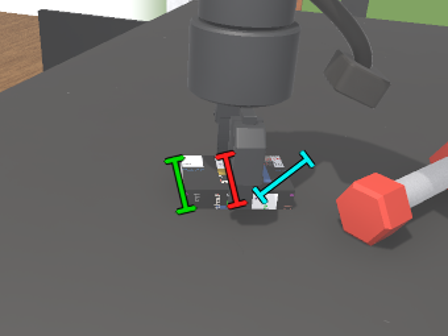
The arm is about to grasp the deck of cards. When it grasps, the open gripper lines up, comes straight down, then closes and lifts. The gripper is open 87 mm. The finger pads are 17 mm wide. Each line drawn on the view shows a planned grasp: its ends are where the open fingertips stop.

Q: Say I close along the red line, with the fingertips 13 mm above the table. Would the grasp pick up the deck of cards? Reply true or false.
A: true
